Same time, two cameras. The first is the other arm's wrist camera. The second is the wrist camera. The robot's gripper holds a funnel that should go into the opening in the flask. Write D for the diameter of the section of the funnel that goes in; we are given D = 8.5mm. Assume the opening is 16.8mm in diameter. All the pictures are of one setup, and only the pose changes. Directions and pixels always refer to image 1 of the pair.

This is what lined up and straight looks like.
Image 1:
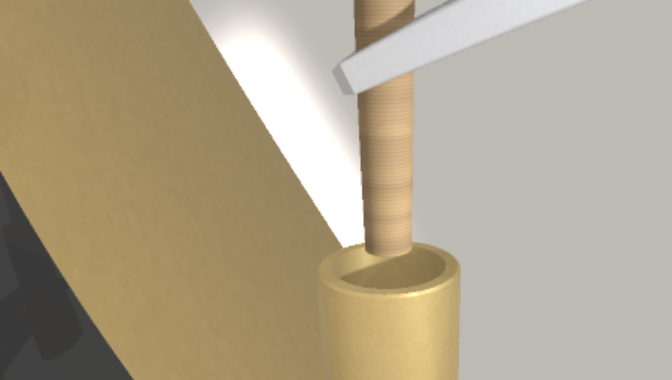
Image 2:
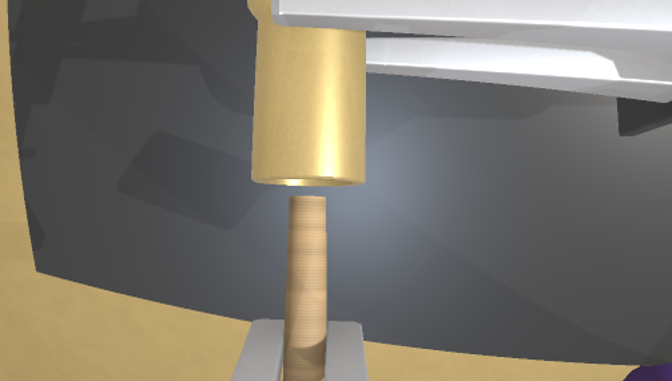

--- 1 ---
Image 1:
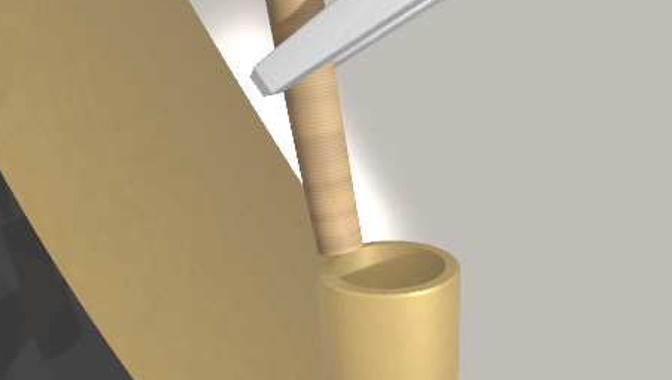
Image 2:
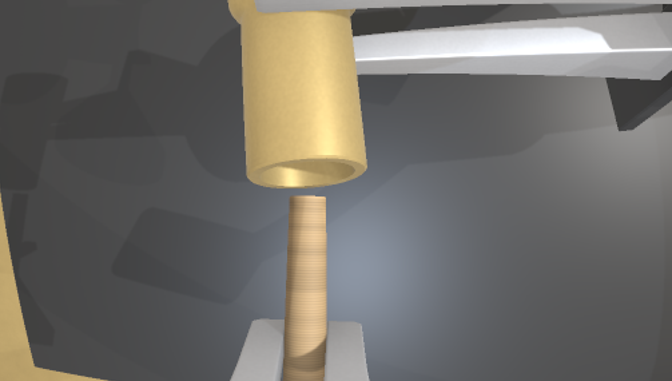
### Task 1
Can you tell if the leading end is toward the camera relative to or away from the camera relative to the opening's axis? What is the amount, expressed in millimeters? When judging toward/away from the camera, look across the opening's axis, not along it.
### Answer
away, 1.2 mm
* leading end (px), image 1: (340, 248)
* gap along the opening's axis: 2.4 mm

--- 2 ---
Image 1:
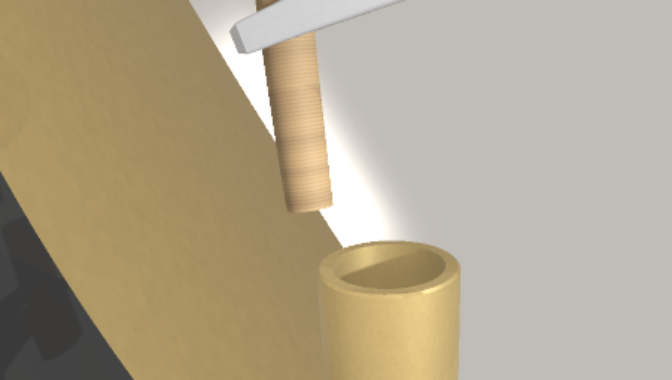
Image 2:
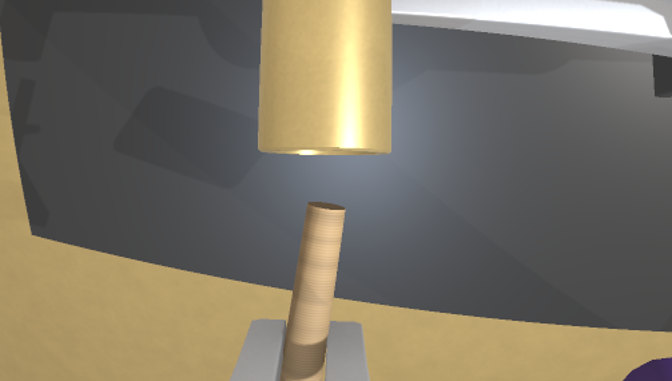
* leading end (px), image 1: (310, 207)
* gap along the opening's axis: 8.9 mm
